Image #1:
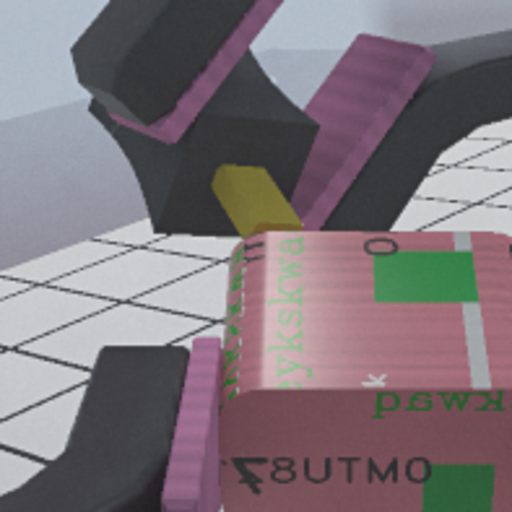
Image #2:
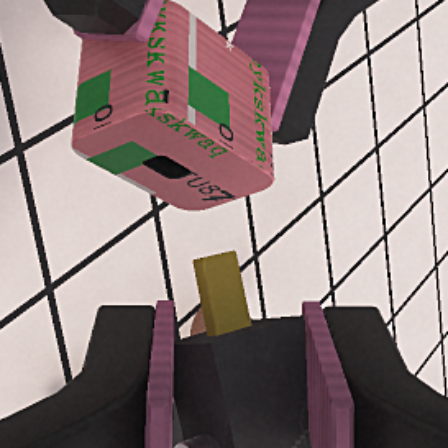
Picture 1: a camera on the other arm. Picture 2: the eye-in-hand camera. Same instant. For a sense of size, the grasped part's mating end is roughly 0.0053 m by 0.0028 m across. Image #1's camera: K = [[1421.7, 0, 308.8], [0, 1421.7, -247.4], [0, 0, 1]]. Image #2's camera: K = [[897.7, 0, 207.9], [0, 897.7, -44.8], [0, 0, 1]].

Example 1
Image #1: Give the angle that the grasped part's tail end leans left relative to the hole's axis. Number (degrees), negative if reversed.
25

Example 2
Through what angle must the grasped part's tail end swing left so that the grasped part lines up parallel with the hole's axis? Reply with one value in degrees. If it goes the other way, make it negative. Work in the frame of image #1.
-25

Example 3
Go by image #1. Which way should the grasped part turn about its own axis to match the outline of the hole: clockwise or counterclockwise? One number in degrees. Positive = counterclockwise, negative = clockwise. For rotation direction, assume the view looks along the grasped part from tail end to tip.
-23

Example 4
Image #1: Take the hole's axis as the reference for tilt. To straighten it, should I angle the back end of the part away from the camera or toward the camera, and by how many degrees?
Toward the camera, 4 degrees

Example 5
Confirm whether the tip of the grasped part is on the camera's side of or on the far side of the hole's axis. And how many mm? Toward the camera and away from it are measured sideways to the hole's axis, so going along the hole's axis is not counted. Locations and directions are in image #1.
0 mm

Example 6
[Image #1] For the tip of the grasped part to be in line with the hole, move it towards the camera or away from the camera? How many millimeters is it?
0 mm

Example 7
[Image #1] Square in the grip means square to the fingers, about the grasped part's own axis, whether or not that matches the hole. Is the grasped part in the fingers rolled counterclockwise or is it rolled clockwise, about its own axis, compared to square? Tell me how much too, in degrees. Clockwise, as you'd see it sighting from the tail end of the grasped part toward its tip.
clockwise, 30 degrees

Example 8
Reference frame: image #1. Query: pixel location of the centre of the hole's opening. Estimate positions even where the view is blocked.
(382, 309)

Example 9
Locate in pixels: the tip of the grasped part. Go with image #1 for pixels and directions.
(275, 235)

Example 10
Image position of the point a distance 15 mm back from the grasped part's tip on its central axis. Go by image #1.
(215, 143)

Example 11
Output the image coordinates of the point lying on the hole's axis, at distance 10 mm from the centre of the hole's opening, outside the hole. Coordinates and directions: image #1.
(377, 224)

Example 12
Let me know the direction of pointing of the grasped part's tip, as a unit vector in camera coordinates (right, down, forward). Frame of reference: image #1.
[0.42, 0.33, -0.85]

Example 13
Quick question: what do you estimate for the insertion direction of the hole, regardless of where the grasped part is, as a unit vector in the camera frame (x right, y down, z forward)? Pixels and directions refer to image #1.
[0.00, 0.43, -0.90]

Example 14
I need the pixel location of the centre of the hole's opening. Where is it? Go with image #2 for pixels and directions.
(166, 167)

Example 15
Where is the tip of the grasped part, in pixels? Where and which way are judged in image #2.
(214, 254)

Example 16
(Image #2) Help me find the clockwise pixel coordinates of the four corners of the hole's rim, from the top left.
(141, 162), (162, 154), (191, 172), (171, 179)

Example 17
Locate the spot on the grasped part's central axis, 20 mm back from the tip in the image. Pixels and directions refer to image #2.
(249, 428)

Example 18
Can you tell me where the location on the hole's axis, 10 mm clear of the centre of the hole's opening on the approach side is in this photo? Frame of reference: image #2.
(164, 245)

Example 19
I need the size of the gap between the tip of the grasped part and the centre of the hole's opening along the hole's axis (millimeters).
8 mm

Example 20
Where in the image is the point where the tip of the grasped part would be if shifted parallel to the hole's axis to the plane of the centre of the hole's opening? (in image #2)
(213, 192)

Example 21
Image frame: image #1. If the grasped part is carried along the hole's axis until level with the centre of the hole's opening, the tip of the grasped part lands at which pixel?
(273, 307)
